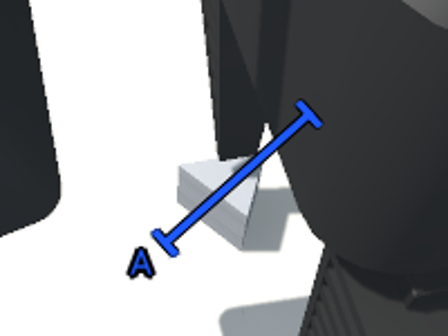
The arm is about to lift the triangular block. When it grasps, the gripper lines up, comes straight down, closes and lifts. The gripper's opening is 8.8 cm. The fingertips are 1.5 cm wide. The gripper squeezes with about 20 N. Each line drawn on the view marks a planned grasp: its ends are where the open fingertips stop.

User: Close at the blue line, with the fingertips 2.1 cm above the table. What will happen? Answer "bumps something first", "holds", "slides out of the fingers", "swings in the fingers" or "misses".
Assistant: holds
